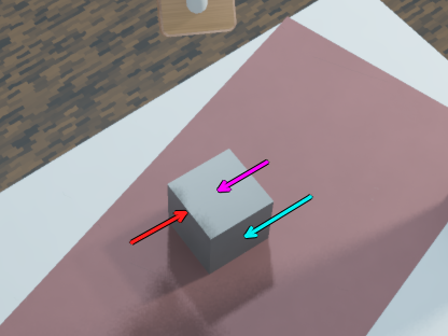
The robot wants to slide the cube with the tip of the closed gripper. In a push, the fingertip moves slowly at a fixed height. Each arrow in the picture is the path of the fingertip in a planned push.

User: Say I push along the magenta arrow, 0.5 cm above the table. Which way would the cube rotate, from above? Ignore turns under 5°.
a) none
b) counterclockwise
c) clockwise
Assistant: b
